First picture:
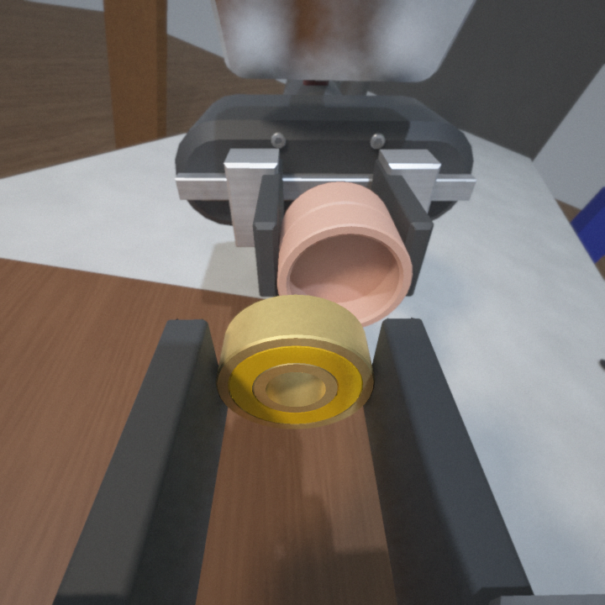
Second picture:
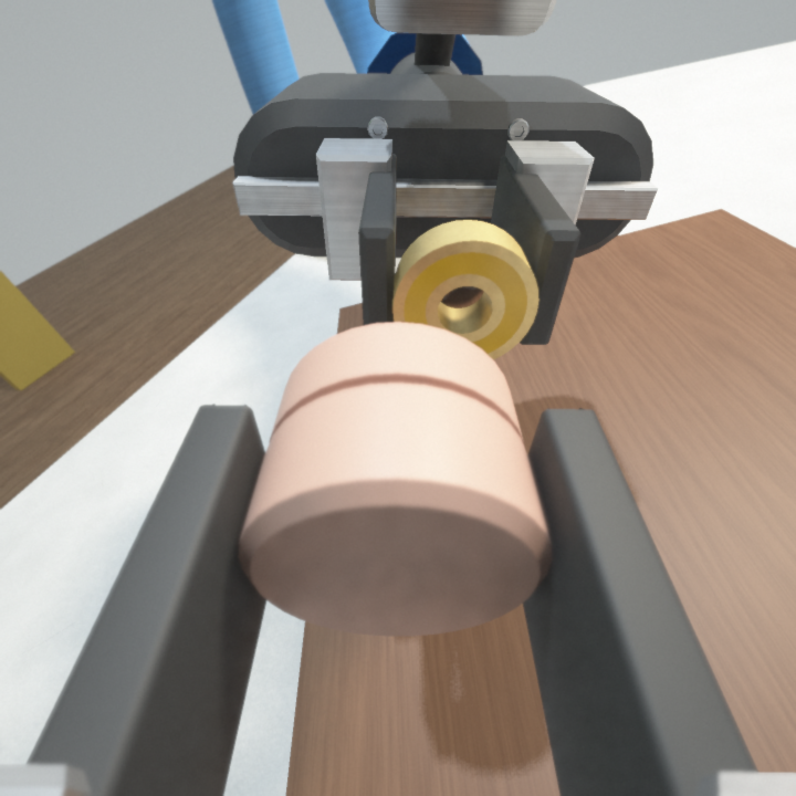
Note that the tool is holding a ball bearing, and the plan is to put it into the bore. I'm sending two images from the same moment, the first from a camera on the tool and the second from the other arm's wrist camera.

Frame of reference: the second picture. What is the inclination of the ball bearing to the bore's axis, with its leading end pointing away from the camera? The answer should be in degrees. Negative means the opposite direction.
0
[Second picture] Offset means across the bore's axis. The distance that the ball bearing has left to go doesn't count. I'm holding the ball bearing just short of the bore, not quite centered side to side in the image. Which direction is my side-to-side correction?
Leftward.
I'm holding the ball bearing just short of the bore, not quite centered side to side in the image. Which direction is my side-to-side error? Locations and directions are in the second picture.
Rightward.
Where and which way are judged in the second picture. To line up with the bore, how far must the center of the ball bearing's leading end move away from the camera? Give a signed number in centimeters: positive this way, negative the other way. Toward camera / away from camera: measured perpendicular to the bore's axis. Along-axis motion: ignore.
0.18
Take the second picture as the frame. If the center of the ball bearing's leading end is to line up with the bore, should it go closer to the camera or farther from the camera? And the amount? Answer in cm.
Farther, 0.18 cm
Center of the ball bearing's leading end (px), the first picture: (295, 348)
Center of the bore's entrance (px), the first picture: (344, 285)
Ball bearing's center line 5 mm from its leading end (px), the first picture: (295, 371)
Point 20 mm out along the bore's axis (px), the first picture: (356, 350)
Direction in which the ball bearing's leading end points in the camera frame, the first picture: [-0.02, -0.66, 0.75]
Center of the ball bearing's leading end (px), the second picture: (465, 310)
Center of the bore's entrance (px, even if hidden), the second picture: (397, 415)
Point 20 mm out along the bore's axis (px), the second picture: (398, 334)
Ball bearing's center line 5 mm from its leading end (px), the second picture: (462, 296)
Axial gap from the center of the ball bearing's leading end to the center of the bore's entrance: 2.23 cm
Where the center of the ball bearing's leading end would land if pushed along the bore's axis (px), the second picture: (482, 399)
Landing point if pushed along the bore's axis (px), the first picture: (295, 273)
